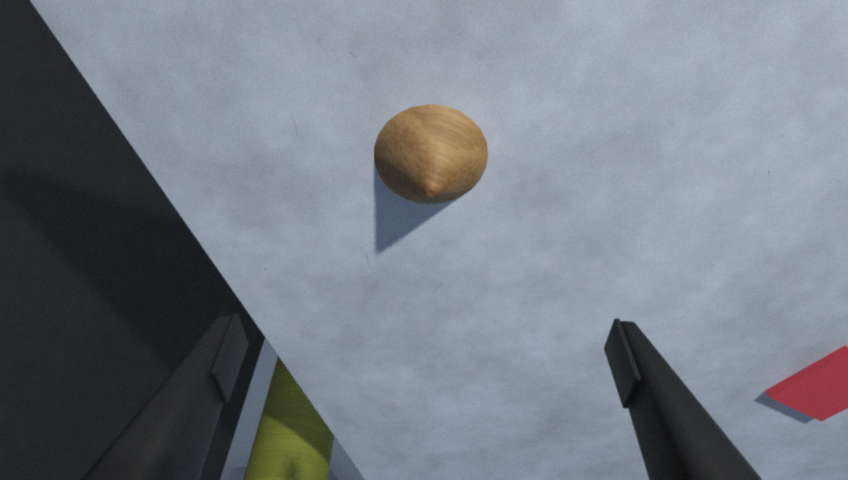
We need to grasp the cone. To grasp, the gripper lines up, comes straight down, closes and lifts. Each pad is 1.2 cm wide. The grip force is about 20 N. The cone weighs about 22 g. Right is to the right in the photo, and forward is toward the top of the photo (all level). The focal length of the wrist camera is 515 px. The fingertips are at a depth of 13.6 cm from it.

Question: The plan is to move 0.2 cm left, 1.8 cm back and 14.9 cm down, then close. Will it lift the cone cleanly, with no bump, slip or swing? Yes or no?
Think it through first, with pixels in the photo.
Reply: Open fingertips: (330, 125) and (519, 127)
Their height above the table: 0.8 cm
Way in: clear.
The fingers overlap it by 0.9 cm from their tips.
They meet a corner or a slope.
That's too steep for friction to hold.
Answer: No

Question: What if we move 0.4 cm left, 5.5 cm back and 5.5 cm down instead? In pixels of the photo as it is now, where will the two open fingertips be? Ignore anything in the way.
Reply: (300, 313) and (532, 316)
